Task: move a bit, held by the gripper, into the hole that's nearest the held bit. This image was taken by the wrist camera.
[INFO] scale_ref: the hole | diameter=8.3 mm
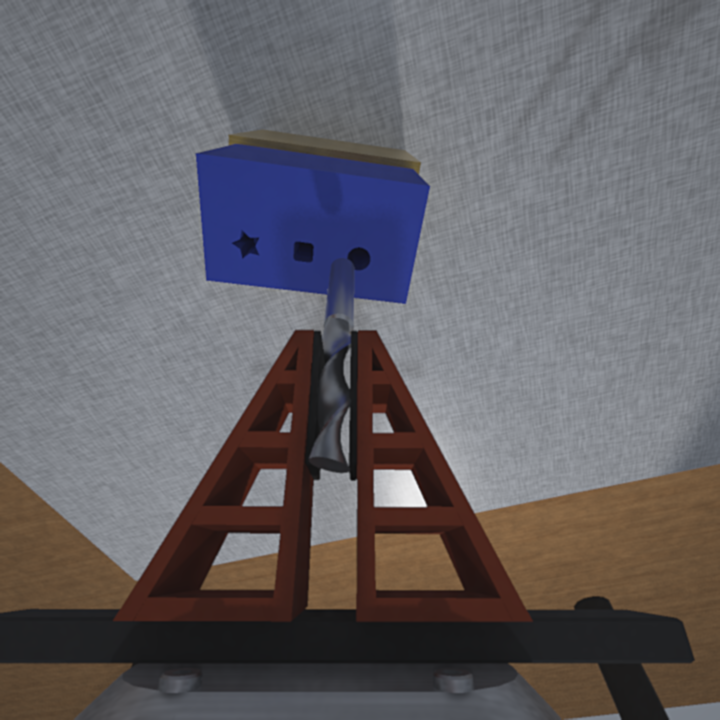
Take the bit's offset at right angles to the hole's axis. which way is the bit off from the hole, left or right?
left

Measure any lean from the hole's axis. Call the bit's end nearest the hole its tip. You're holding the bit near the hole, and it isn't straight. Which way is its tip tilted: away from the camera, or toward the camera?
toward
